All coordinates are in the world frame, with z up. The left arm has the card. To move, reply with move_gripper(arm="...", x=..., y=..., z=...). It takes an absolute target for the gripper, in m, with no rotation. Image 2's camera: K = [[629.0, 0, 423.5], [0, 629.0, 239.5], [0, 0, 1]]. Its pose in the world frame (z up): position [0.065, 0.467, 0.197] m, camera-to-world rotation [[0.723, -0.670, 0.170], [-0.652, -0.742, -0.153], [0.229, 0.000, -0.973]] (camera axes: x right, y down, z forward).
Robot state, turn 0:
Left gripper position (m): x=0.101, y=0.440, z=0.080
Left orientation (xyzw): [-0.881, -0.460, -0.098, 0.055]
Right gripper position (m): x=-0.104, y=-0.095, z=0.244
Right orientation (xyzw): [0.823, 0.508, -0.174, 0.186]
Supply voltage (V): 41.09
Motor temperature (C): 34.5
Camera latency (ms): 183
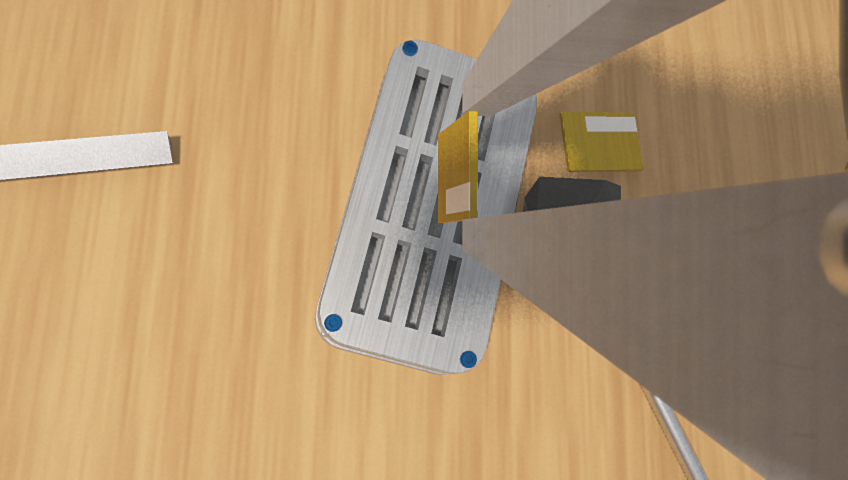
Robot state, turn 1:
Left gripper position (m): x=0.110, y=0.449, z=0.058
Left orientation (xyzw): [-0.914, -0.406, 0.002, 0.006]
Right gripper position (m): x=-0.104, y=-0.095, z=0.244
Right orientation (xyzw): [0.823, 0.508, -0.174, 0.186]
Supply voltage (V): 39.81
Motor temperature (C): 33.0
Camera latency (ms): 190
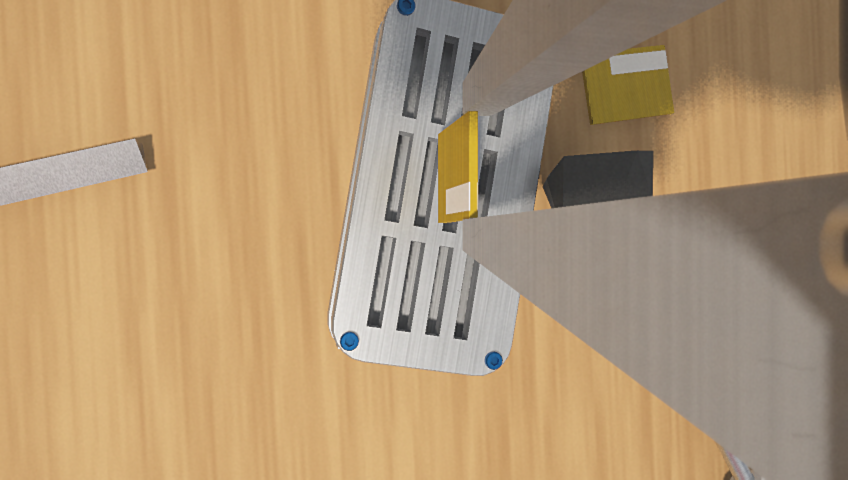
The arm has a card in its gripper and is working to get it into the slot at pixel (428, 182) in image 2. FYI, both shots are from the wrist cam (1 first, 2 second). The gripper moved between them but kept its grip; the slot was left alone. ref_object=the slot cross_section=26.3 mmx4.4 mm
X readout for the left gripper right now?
0.110

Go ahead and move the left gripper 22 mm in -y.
move_gripper(arm="left", x=0.110, y=0.427, z=0.058)
